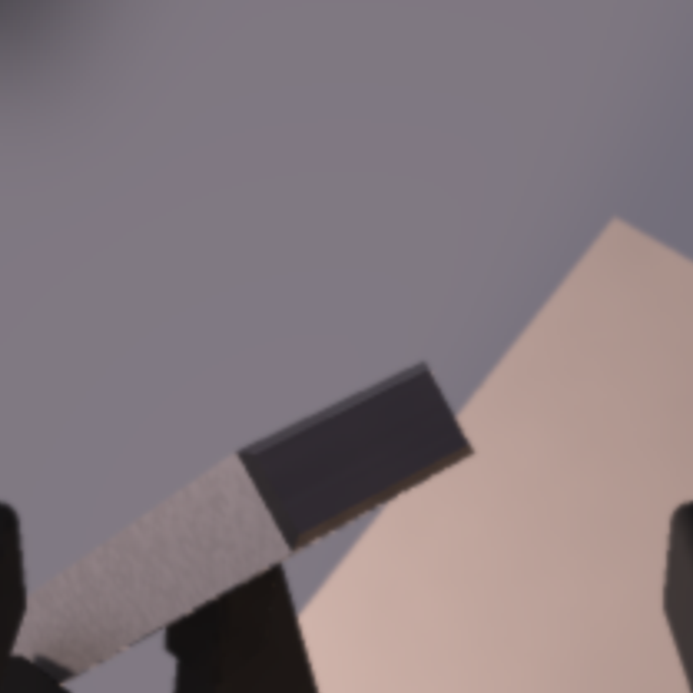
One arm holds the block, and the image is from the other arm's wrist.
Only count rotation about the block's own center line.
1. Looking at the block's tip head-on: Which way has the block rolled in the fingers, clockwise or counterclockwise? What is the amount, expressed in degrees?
Clockwise, 9 deg
